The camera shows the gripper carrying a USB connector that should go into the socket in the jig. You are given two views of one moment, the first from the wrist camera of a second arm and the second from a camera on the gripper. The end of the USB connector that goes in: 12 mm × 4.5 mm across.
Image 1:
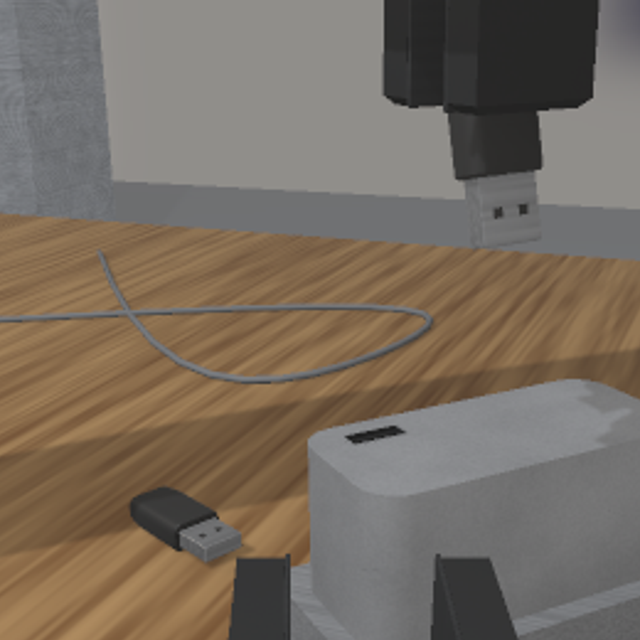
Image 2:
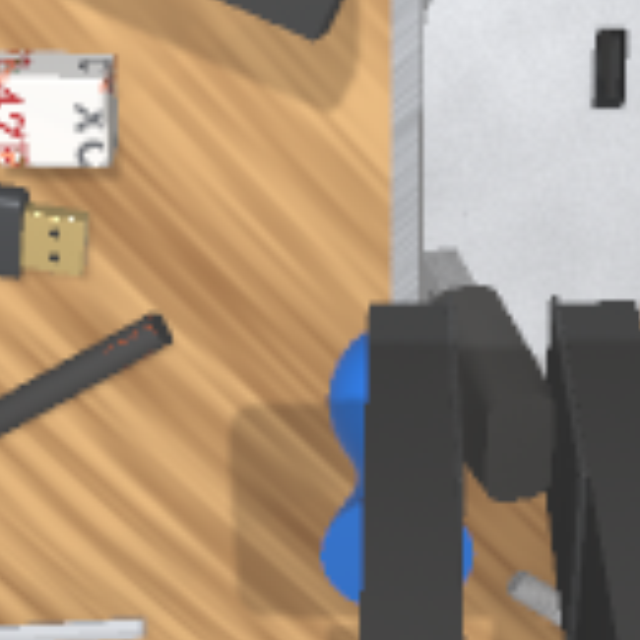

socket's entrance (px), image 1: (375,434)
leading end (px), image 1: (506,244)
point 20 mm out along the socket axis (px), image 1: (375,342)
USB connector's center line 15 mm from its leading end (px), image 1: (497,157)
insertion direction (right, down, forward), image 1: [0.03, 0.94, 0.33]
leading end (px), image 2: (438,291)
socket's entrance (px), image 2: (609,69)
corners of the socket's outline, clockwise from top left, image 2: (595,30), (628,30), (623,107), (591,108)
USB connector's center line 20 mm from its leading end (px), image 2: (481,375)
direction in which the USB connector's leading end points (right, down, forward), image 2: [-0.22, -0.32, 0.92]
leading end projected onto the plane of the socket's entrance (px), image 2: (430,142)
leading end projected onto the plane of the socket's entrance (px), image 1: (496,470)
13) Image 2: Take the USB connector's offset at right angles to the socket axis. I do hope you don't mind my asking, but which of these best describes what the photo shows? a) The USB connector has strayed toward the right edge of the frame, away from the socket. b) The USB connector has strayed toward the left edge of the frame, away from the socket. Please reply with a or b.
b
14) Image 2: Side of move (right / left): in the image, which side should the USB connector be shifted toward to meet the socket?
Right
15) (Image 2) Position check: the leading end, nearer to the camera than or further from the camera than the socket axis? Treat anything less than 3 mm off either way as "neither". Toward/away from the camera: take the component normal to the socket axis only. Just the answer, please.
further
